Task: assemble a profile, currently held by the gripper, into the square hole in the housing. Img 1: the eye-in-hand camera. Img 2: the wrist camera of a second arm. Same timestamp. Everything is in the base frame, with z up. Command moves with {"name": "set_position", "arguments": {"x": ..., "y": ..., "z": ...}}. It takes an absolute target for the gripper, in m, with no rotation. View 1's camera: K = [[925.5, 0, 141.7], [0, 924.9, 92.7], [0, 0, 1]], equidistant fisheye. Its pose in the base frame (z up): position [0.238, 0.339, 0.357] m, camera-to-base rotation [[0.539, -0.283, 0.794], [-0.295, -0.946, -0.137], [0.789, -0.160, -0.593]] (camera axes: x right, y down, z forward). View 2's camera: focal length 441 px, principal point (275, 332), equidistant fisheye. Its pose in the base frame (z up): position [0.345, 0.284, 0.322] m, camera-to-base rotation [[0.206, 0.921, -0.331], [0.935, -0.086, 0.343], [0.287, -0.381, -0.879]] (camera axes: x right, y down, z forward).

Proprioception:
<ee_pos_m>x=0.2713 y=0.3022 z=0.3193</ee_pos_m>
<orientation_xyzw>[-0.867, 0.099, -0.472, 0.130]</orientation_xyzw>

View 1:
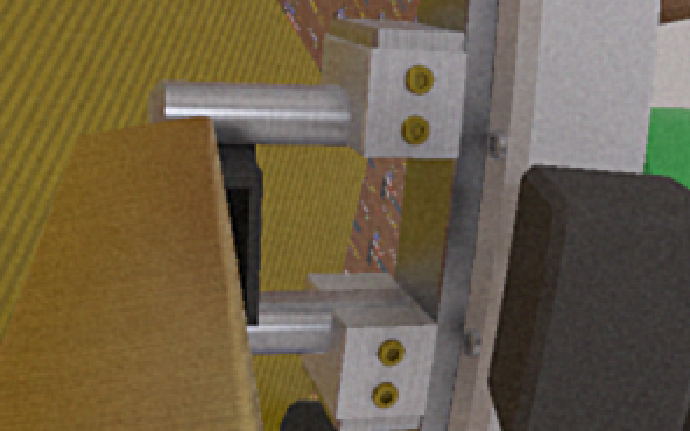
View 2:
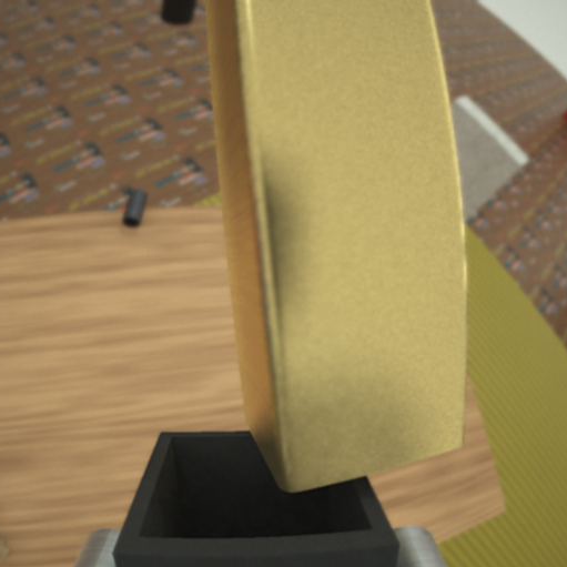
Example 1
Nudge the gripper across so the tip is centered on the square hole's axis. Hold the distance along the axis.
{"name": "set_position", "arguments": {"x": 0.2717, "y": 0.2909, "z": 0.3199}}
